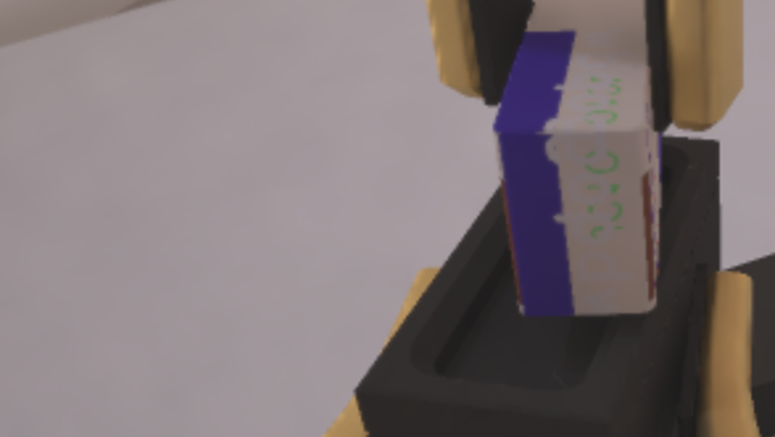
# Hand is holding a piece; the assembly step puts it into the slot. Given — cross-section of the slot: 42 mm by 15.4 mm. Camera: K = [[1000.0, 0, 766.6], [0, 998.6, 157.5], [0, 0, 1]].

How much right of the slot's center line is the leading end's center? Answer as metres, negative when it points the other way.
0.0041
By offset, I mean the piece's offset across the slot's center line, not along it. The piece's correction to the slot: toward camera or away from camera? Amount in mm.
Toward camera, 3.0 mm.
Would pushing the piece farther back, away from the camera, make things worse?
Yes
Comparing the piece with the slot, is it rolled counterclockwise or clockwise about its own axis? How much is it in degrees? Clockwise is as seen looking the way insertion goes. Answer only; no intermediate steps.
counterclockwise, 13°
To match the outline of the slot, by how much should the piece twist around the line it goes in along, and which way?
Clockwise, 13°.
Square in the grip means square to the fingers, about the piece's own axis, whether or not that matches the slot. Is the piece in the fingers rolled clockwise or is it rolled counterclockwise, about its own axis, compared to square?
counterclockwise
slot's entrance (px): (568, 241)
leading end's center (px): (601, 203)
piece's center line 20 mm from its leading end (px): (587, 45)
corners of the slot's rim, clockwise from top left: (563, 142), (677, 153), (575, 378), (422, 359)
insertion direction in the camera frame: [-0.01, 0.85, 0.52]
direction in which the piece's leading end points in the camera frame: [-0.01, 0.85, 0.52]
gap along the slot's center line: 0.0027 m
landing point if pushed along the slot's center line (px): (603, 222)
